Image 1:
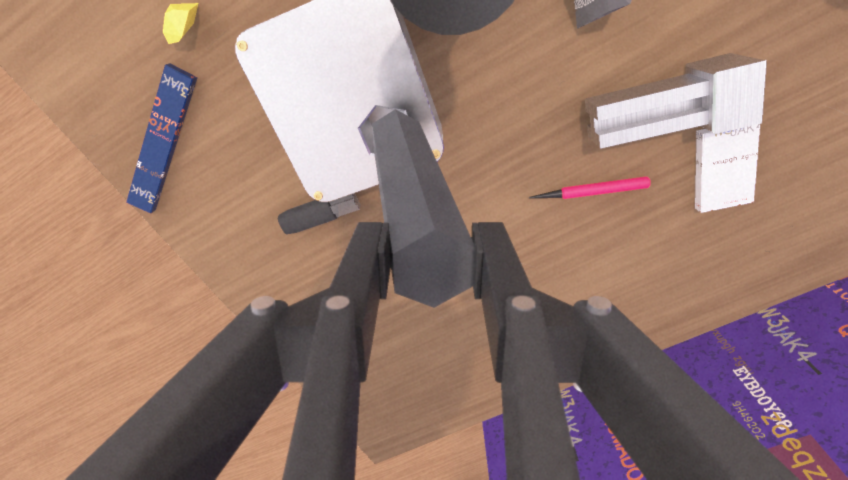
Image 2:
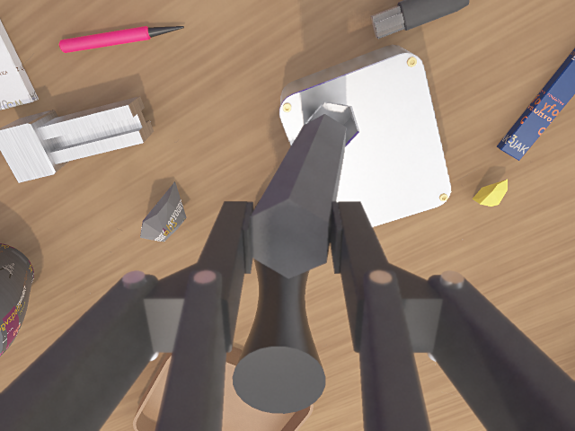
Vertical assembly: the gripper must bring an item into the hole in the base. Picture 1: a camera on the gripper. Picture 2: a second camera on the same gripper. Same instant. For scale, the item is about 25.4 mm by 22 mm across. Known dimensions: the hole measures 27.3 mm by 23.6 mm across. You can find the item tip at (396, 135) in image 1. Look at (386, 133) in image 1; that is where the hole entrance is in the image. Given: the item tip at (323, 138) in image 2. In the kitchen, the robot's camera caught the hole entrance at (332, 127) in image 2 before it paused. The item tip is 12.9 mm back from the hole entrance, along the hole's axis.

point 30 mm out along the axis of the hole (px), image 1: (381, 151)
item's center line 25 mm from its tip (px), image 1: (401, 154)
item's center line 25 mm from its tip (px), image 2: (319, 152)
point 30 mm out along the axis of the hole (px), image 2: (337, 145)
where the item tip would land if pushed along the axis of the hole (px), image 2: (322, 131)
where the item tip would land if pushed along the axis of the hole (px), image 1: (397, 128)
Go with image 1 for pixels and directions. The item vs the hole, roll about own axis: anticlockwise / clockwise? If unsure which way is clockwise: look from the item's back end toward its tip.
clockwise
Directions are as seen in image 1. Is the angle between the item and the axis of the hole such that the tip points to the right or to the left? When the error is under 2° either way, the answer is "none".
left
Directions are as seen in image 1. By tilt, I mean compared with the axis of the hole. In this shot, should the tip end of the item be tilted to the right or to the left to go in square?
It should be tilted to the right.
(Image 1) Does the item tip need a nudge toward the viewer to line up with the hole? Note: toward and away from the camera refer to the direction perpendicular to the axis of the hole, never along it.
no
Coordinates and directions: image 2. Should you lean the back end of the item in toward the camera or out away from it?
away
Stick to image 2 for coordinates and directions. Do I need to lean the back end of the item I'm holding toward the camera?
No.
